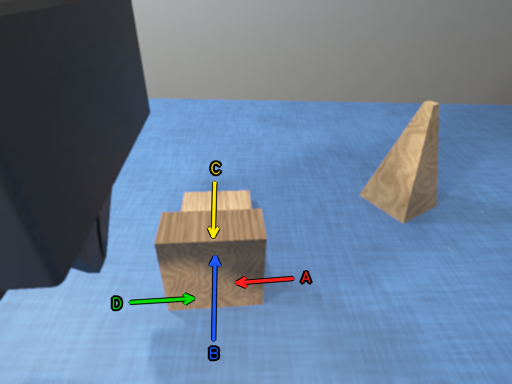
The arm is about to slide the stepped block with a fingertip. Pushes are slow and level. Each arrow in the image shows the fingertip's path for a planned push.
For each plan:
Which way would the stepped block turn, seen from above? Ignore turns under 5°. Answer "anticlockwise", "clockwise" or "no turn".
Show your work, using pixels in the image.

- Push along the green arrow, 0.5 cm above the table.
Center of mass: [215, 245]
Path: [130, 302] to [193, 298]
Looking along the push, its line passes 2.8 cm right of the center of mass.
Pushing on the right turns it counterclockwise.
Answer: anticlockwise
